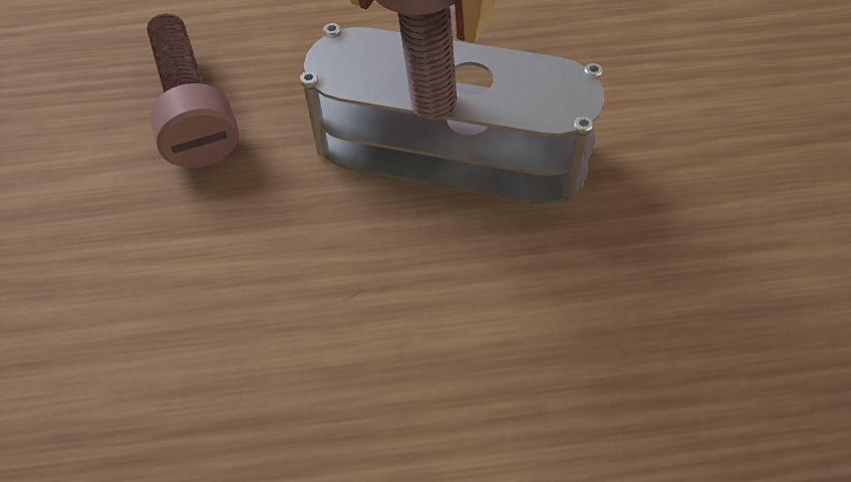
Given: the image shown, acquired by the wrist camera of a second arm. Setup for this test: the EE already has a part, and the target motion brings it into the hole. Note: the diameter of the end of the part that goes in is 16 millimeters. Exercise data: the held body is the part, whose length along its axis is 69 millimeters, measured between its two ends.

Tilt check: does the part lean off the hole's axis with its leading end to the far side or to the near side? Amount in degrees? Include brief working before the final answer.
If it were straight, the part would be seen about 44° from end-on
It's seen about 42° from end-on
Its rear end leans 44 - 42 = 2° to the near side, so its leading end points to the far side
=> Far side, 2 degrees

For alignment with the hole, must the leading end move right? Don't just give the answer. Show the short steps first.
Leading end at (434, 103), hole at (470, 78)
Gap along the axis ≈ 0.7 mm
Pushed straight in, it lands at (434, 104)
Its miss has a component of 35.6 px left
Scale that way ≈ 2.87 px/mm
Offset = 35.6 / 2.87 = 12.4 mm
=> Yes

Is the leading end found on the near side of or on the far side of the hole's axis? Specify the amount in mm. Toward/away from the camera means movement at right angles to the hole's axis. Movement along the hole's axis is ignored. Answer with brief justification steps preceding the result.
Leading end at (434, 103), hole at (470, 78)
Gap along the axis ≈ 0.7 mm
Pushed straight in, it lands at (434, 104)
Its miss has a component of 26.9 px to the near side
Scale that way ≈ 2.06 px/mm
Offset = 26.9 / 2.06 = 13.1 mm
=> Near side, 13.1 mm

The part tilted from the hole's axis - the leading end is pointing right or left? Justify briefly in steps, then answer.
Leading end at (434, 103)
30 mm back along its center line: (427, 38)
If it were straight, that would be at (433, 35)
The difference has a component of 5.9 px left
At about 3.21 px/mm, that's 5.9 / 3.21 = 1.8 mm
Its rear end leans asin(1.8 / 30) = 3° that way, so its leading end points right
=> Right
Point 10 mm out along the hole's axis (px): (470, 56)
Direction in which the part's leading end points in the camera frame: [0.08, 0.52, 0.85]
